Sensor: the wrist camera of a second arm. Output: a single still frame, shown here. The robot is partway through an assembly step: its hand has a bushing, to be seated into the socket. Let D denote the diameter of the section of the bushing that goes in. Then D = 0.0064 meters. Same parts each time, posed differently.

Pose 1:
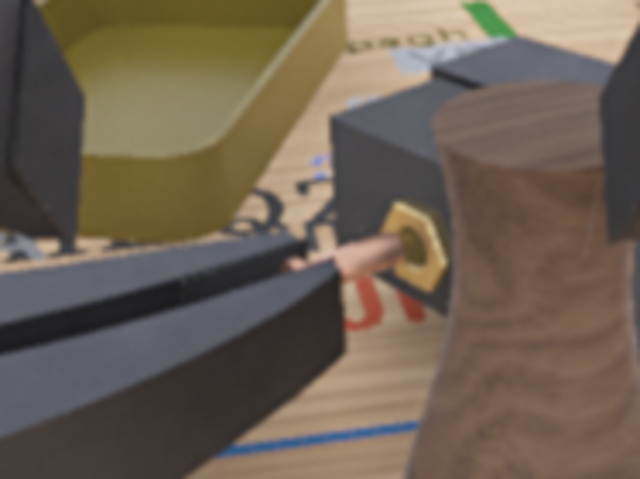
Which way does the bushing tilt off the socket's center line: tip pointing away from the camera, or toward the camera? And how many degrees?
Toward, 4°
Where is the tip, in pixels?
[394, 247]
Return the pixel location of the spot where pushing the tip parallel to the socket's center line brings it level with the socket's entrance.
[406, 242]
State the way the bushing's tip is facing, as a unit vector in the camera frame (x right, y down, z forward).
[0.83, -0.31, 0.46]

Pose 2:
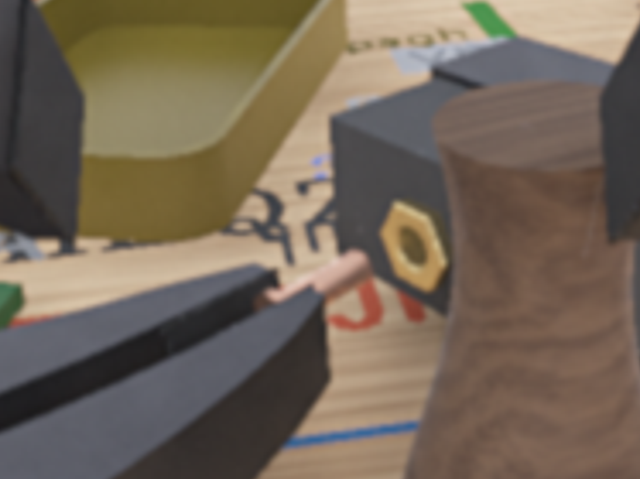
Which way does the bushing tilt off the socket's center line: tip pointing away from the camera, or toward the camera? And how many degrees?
Away, 6°
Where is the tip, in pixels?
[359, 266]
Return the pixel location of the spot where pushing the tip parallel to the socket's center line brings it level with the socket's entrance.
[405, 246]
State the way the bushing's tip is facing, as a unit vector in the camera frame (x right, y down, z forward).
[0.70, -0.39, 0.60]

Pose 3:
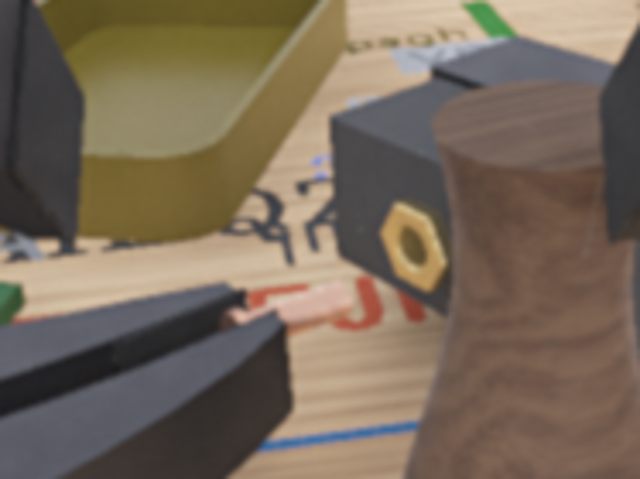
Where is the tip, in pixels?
[341, 299]
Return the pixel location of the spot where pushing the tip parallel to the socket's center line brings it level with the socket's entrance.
[428, 259]
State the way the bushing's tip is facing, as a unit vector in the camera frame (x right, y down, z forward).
[0.80, -0.27, 0.54]

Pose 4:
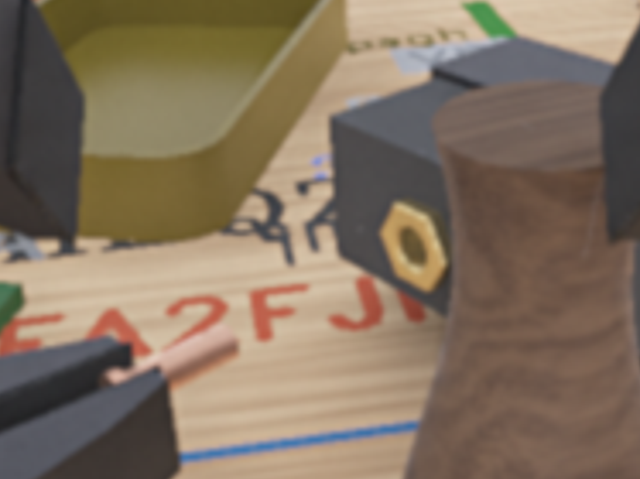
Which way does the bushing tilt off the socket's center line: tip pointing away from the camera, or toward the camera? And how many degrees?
0°
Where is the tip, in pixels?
[228, 341]
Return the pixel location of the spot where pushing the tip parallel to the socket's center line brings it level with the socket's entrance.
[416, 255]
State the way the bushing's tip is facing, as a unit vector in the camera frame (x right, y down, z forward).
[0.76, -0.38, 0.53]

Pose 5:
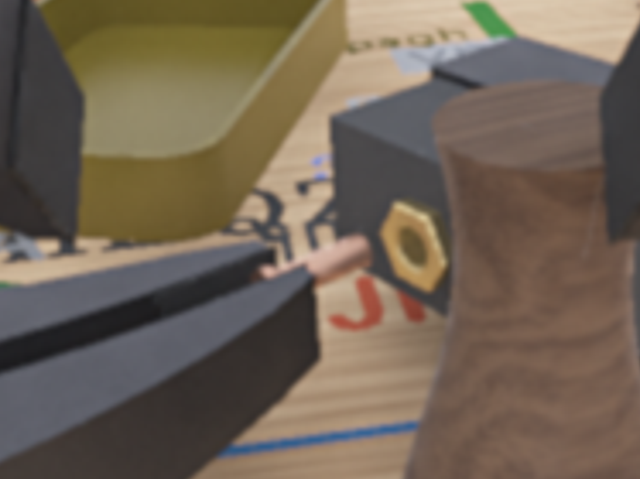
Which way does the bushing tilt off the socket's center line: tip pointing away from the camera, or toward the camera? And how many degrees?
0°
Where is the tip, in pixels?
[361, 250]
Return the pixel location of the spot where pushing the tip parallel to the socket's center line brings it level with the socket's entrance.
[389, 238]
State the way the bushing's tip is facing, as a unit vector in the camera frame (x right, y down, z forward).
[0.78, -0.35, 0.52]

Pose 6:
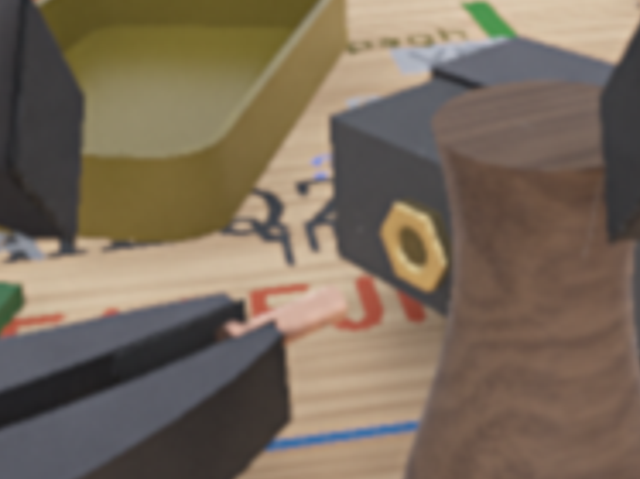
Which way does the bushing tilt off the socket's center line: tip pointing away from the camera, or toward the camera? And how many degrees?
0°
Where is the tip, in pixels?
[335, 302]
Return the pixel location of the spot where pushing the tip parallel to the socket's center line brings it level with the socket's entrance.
[423, 261]
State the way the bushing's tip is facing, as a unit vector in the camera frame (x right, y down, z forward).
[0.78, -0.35, 0.52]

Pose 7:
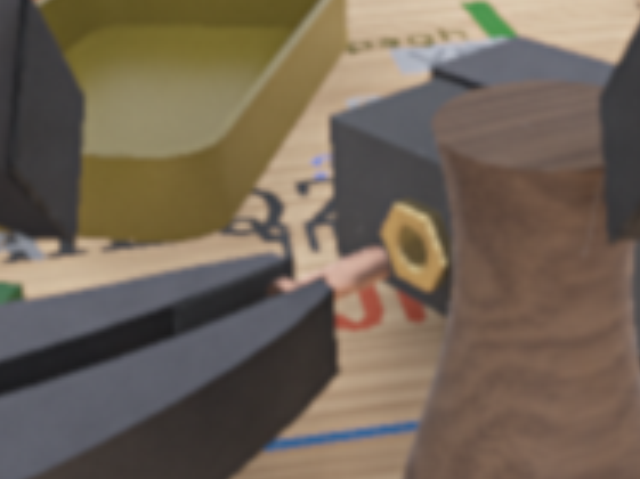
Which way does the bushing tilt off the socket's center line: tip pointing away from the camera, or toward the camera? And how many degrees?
0°
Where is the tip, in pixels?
[379, 262]
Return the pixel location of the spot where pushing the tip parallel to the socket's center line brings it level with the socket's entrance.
[411, 248]
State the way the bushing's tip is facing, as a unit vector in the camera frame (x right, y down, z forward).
[0.78, -0.35, 0.52]

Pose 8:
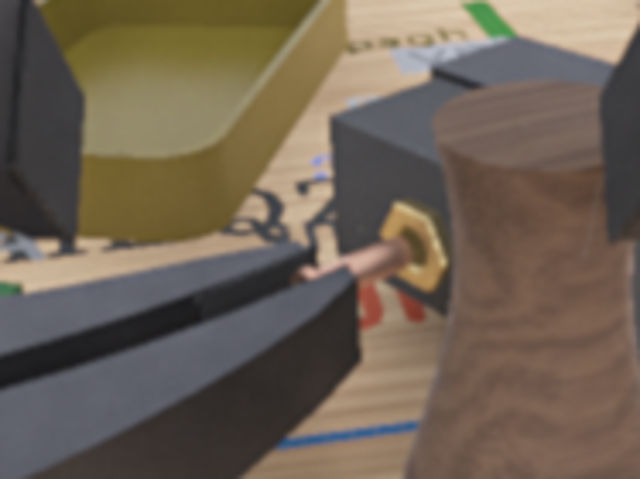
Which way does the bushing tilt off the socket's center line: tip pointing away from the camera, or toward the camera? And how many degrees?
0°
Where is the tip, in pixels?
[400, 251]
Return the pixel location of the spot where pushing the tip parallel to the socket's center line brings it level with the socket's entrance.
[411, 247]
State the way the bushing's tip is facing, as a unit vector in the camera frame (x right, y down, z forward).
[0.78, -0.35, 0.52]
